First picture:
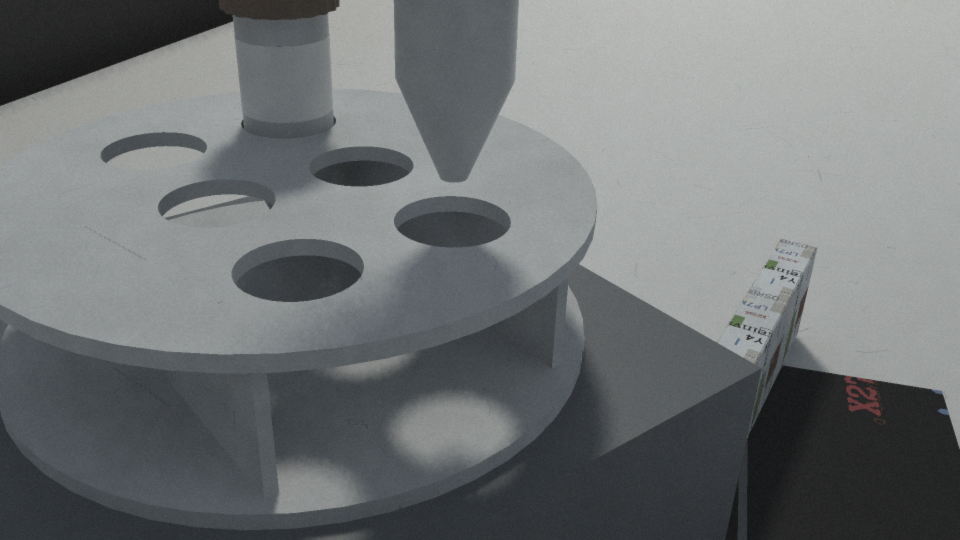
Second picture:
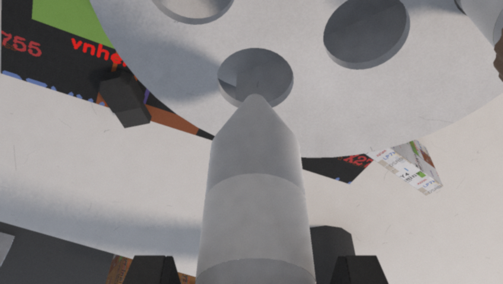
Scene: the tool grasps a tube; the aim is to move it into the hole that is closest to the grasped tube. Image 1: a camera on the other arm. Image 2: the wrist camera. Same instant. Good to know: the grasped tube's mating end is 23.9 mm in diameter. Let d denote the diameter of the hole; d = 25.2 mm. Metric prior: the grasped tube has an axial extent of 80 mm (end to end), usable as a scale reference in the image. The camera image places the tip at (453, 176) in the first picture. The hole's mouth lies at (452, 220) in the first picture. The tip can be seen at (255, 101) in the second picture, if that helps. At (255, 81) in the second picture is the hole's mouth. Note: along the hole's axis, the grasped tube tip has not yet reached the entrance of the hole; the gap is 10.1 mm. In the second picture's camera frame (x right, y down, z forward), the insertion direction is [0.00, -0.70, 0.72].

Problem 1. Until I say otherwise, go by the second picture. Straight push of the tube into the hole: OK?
Yes. It's lined up and straight, so slide it straight in.
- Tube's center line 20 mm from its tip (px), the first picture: (455, 84)
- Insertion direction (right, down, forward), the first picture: [-0.03, 0.87, 0.48]
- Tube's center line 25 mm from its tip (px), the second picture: (255, 161)
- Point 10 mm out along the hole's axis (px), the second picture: (255, 100)
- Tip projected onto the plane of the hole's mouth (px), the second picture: (255, 82)
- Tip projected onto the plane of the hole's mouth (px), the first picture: (453, 220)
